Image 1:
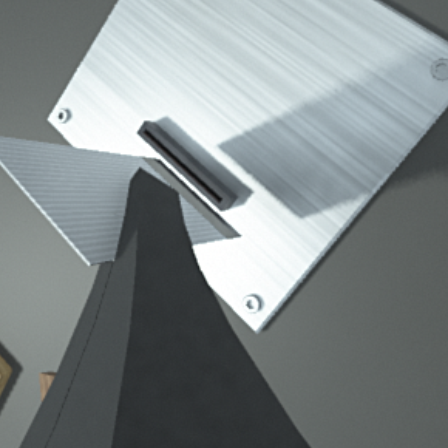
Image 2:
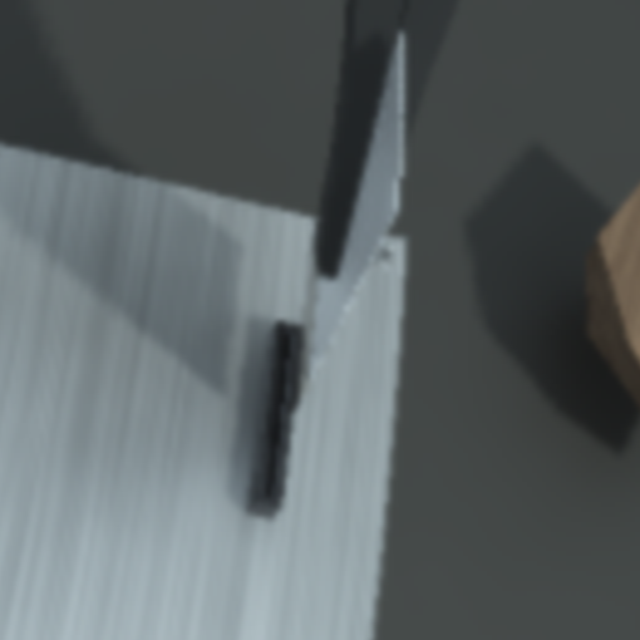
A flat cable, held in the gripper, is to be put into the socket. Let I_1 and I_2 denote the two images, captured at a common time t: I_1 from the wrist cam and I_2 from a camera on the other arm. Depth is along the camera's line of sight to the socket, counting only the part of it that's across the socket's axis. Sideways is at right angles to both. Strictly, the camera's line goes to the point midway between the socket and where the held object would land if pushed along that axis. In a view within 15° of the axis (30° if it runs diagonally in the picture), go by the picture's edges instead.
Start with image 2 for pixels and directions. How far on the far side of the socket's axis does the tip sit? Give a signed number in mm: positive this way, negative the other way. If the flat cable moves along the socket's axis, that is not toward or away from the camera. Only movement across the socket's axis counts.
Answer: 10.6
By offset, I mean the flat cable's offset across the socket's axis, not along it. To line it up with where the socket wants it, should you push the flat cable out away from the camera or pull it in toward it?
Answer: Pull in
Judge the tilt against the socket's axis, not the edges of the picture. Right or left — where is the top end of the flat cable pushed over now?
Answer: It is pushed over to the left.
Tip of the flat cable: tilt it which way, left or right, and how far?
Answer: 4° to the left
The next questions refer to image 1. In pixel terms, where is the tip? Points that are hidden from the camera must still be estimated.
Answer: (198, 196)
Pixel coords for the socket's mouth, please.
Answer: (180, 164)
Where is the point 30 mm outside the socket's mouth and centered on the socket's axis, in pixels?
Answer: (111, 165)
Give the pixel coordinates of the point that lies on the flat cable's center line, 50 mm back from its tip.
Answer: (69, 195)
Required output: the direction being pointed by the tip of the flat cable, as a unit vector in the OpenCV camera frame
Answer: [0.43, 0.10, 0.90]
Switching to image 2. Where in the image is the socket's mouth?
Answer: (280, 411)
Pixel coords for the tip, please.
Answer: (303, 330)
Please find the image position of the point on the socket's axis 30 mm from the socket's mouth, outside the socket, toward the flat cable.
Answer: (341, 327)
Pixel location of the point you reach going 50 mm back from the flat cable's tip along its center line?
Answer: (383, 157)
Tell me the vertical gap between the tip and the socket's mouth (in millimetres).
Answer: 6.6 mm
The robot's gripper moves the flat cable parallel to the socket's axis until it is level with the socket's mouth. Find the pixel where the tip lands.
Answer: (290, 348)
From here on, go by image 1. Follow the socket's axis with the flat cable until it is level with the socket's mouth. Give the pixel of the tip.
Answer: (210, 194)
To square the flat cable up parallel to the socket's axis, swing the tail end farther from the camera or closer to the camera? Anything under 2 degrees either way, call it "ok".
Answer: farther
